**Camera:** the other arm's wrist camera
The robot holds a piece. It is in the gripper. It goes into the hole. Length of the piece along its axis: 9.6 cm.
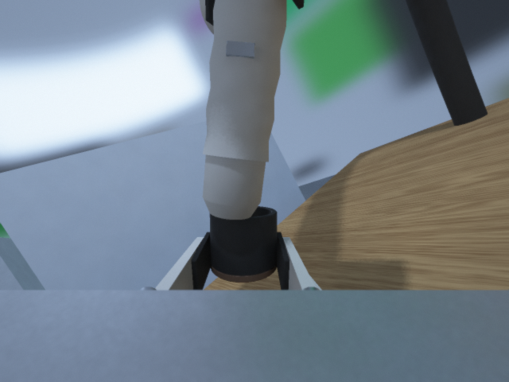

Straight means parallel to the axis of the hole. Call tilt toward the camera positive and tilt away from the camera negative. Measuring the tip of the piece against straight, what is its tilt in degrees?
-5.1°
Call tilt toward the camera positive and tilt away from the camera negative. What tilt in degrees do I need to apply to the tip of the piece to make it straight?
+5.1°
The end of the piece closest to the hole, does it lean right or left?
It leans left.
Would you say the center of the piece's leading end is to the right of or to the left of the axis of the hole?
Left
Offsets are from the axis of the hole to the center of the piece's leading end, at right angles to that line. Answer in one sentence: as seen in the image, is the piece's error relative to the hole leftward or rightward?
Its error is leftward.
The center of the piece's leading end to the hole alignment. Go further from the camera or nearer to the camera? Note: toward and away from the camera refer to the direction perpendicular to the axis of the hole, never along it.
Further
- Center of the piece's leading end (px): (230, 212)
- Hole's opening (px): (243, 210)
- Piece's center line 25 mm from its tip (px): (236, 153)
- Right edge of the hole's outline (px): (271, 210)
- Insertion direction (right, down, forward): [0.00, 1.00, 0.09]
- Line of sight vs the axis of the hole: 79.3°
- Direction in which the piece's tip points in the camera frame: [-0.12, 0.98, 0.17]
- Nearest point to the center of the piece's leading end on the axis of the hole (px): (243, 208)
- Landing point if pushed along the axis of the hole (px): (230, 216)
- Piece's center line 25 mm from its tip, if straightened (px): (230, 153)
